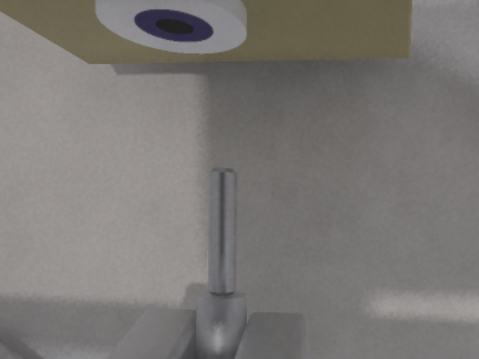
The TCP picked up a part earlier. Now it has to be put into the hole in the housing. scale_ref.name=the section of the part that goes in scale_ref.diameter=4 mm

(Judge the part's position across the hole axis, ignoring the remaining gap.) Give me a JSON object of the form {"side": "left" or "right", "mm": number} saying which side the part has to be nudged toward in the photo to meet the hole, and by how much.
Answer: {"side": "left", "mm": 6.0}
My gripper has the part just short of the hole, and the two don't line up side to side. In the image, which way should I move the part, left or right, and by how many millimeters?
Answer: Left, 6.0 mm
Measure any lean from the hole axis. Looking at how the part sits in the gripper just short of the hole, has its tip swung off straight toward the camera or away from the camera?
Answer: Its tip has swung 4° toward the camera.
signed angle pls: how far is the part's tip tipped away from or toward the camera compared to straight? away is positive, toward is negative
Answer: -4°
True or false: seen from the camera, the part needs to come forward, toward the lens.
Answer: True
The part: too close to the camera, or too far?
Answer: Too far
